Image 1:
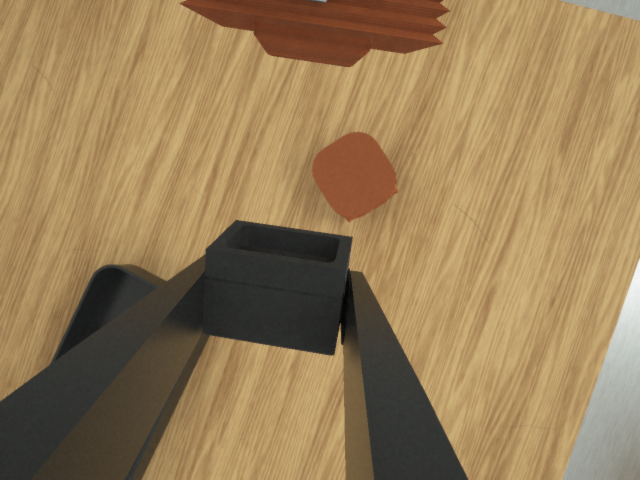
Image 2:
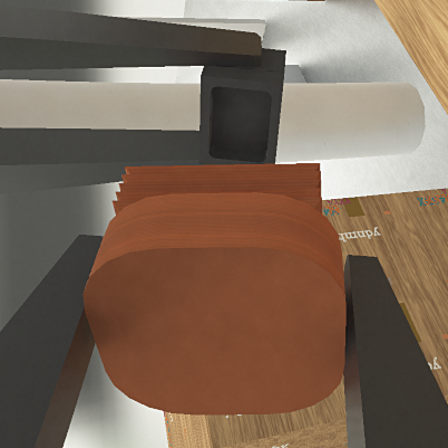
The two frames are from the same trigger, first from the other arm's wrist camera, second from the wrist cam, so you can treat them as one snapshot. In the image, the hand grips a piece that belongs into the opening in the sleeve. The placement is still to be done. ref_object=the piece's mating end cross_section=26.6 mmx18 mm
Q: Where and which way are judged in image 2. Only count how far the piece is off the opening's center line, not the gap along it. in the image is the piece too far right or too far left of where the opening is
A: too far right

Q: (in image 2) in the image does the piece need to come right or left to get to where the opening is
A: left

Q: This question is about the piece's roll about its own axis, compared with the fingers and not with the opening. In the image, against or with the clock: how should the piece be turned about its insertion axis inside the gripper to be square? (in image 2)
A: with the clock

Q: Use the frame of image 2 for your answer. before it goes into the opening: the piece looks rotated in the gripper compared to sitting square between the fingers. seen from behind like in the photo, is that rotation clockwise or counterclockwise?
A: counterclockwise

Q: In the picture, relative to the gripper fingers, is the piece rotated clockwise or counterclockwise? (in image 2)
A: It's rotated counterclockwise.

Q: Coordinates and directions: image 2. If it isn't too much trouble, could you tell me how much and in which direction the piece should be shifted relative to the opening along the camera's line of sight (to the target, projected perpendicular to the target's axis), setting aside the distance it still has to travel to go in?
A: 1.0 mm toward the camera

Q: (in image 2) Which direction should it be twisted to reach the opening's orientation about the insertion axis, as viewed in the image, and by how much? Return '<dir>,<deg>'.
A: clockwise,7.3

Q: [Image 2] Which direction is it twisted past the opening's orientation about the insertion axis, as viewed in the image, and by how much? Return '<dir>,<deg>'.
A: counterclockwise,7.3

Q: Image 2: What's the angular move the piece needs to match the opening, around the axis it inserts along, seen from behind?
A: 7.3 degrees clockwise
